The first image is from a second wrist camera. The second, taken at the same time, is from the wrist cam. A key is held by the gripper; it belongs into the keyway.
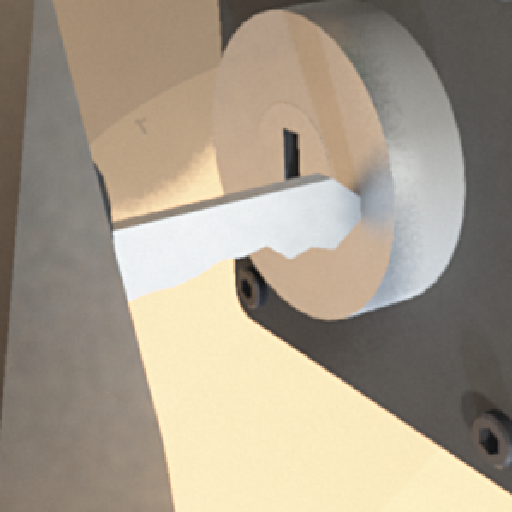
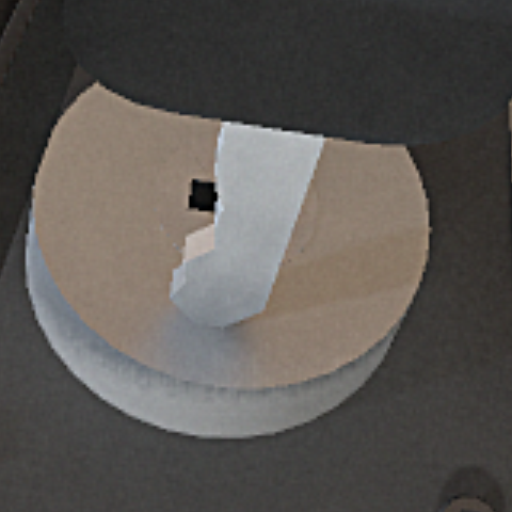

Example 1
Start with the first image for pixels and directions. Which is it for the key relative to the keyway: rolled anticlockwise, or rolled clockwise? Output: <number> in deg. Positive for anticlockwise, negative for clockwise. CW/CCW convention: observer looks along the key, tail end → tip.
0.0

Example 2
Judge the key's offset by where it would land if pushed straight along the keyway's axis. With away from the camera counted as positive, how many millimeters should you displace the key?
9 mm

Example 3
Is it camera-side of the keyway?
Yes.

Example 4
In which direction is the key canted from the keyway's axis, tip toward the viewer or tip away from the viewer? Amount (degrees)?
0.4° toward

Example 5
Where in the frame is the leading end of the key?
(353, 205)

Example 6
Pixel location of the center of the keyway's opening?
(292, 166)

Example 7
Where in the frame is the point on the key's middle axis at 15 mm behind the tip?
(210, 241)

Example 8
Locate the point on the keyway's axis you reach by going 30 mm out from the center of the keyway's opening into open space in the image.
(10, 235)

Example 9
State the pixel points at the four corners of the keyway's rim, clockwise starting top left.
(283, 127), (299, 133), (301, 206), (285, 198)

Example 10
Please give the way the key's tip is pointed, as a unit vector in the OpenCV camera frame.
[0.91, -0.20, 0.36]

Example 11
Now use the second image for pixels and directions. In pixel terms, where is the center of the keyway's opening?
(237, 200)

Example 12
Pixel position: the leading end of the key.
(210, 312)

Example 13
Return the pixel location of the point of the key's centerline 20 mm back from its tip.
(260, 152)

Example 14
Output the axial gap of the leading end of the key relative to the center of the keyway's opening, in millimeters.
0

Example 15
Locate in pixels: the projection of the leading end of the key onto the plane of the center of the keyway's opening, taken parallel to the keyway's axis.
(210, 313)

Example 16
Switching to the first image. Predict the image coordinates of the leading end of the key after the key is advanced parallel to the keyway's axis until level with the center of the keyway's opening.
(354, 204)
